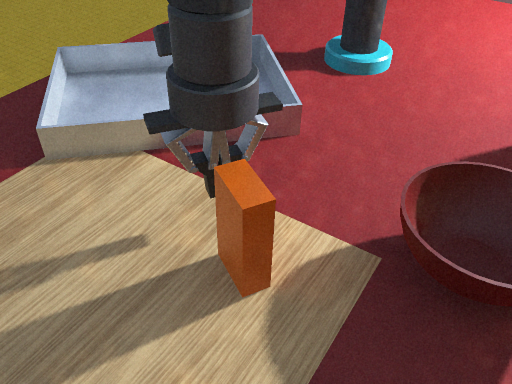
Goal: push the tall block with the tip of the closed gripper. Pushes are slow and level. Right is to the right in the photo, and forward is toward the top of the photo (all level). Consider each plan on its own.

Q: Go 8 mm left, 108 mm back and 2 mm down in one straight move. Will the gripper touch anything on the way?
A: Yes.

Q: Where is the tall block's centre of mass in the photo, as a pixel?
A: (243, 229)

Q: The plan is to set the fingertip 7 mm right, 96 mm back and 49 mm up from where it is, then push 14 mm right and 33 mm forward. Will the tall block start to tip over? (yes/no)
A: yes
